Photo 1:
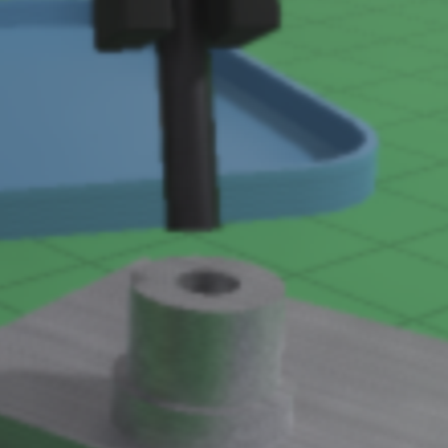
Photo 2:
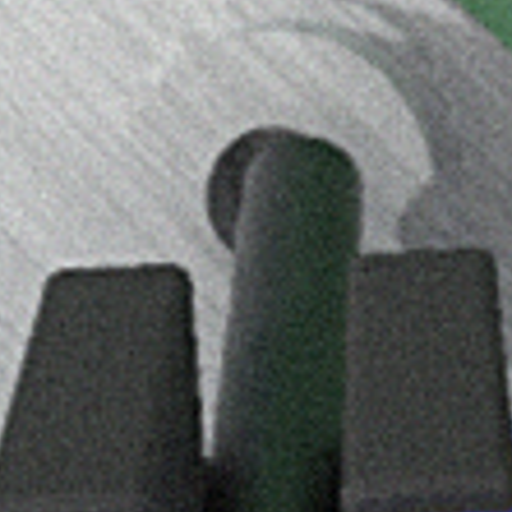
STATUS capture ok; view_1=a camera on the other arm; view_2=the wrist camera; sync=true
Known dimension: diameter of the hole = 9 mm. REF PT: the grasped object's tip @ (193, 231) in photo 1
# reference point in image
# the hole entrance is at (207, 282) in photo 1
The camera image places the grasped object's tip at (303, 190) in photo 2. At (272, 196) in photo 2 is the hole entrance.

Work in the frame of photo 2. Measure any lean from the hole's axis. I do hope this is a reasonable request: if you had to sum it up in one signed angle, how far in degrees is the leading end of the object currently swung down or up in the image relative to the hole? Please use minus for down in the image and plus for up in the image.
+21.7°

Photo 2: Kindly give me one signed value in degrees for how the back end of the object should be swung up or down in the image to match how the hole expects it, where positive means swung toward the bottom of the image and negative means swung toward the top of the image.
-21.7°

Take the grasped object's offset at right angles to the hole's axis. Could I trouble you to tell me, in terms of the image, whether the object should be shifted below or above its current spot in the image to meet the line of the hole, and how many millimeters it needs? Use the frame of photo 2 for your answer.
Below, 1.5 mm

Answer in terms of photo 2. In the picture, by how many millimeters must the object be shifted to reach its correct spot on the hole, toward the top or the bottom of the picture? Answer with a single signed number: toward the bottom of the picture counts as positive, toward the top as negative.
+1.5 mm

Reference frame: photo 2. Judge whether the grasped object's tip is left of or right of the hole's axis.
right

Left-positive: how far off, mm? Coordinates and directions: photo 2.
-2.6 mm

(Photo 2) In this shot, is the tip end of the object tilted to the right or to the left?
It's tilted to the left.

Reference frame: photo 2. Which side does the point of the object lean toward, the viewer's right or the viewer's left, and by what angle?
The viewer's left, 1.7°
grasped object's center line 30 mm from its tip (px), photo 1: (180, 13)
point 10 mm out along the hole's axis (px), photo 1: (210, 214)
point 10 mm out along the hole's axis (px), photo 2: (259, 220)
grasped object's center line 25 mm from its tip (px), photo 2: (285, 451)
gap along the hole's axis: 8.1 mm
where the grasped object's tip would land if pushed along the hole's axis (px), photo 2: (311, 172)
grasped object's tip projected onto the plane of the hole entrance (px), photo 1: (190, 286)
